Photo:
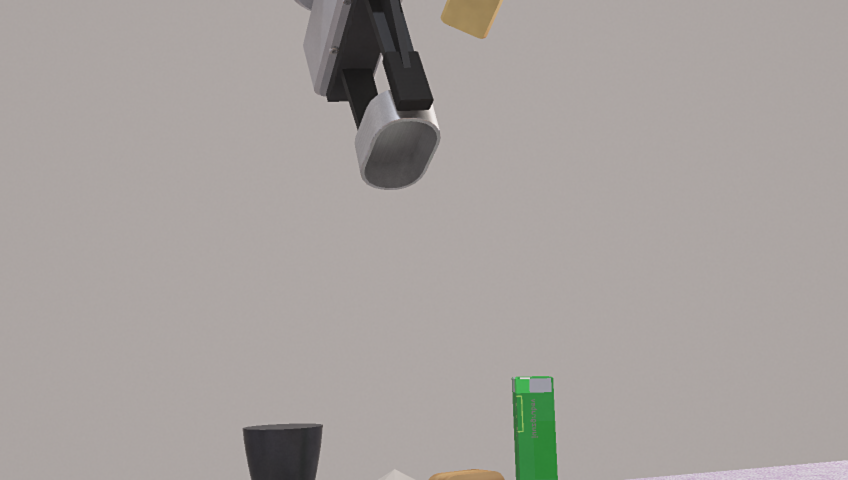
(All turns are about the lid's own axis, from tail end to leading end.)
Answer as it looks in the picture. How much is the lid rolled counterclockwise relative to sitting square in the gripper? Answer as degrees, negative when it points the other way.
-5
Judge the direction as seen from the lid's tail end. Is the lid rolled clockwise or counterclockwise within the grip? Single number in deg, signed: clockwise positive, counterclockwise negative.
-5
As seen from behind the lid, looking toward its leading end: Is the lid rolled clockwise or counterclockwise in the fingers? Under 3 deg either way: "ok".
Counterclockwise
